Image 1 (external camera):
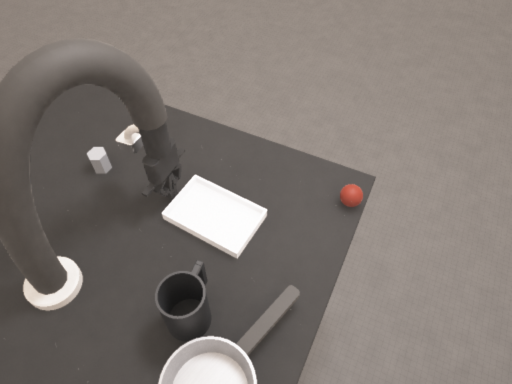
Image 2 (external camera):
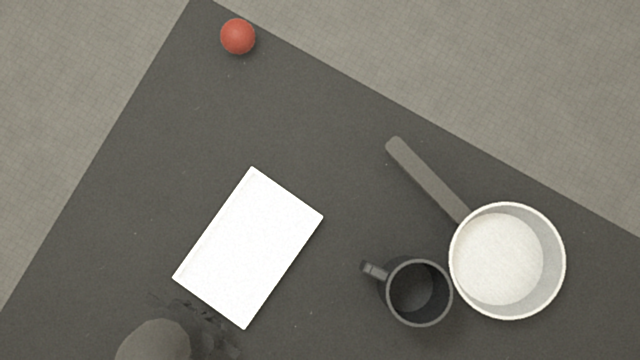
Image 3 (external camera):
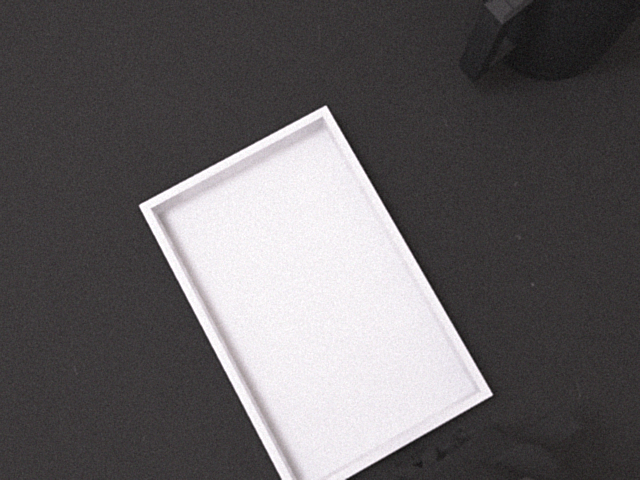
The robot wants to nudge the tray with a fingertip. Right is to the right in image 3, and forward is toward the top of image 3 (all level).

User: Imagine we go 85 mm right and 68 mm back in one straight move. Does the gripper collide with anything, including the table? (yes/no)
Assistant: no
